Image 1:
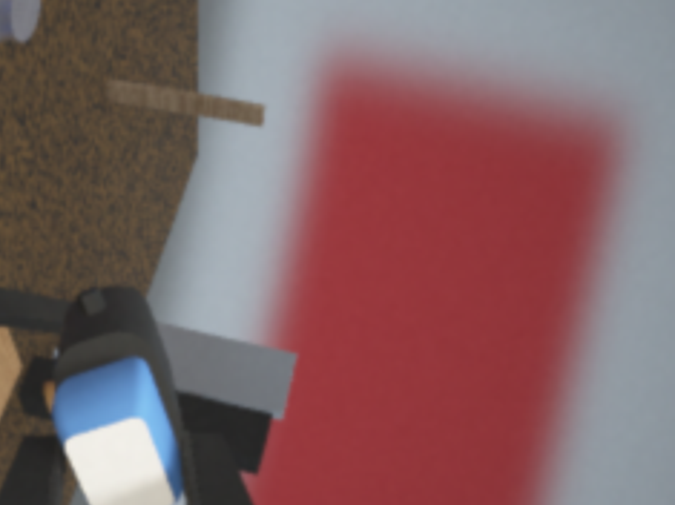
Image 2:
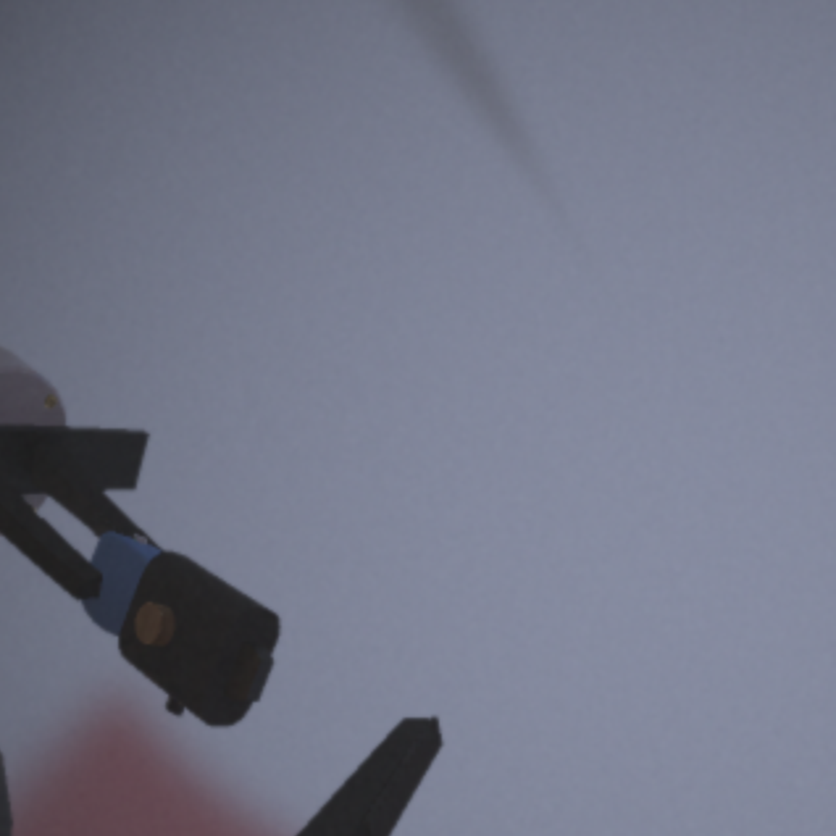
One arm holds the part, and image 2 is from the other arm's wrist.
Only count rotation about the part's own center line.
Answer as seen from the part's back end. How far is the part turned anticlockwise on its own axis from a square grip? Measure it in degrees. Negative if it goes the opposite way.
+19

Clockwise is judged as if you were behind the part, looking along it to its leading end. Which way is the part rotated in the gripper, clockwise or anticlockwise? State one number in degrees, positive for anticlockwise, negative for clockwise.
+19
